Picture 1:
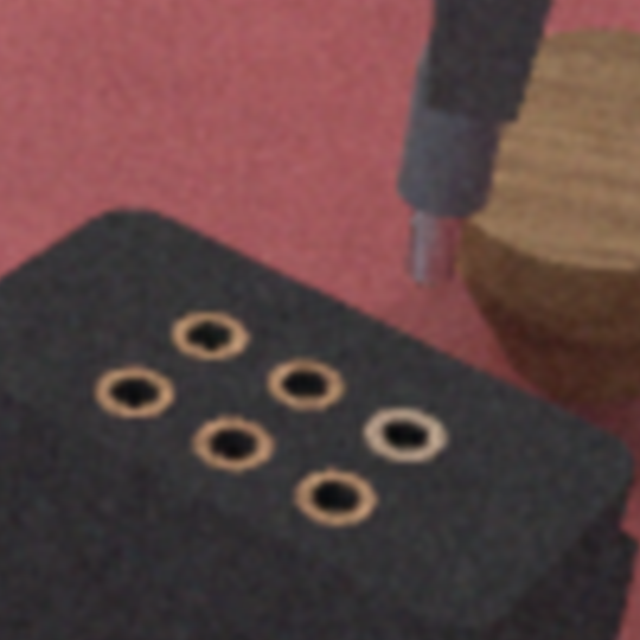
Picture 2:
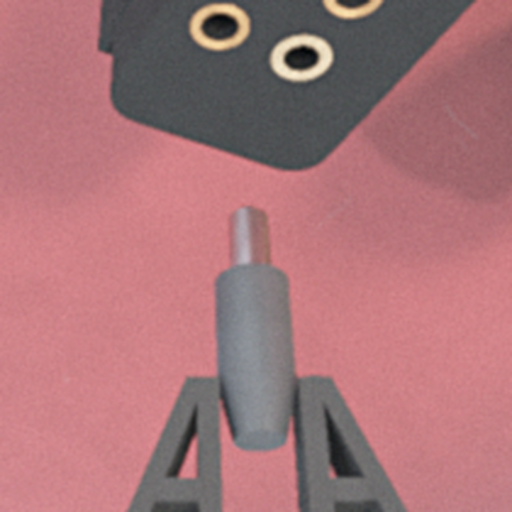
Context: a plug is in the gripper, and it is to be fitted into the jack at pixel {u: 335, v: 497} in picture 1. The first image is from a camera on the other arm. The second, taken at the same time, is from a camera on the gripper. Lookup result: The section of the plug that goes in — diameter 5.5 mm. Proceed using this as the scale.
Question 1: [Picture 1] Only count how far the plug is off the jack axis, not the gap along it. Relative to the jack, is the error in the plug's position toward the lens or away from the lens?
Away from the lens
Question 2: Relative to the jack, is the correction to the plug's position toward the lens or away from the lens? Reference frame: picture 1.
Toward the lens
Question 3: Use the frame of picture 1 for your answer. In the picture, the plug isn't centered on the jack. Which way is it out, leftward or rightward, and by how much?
Rightward, 6.6 mm
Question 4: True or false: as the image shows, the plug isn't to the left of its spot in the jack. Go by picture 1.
True
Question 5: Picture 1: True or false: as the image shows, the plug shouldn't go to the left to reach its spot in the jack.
False
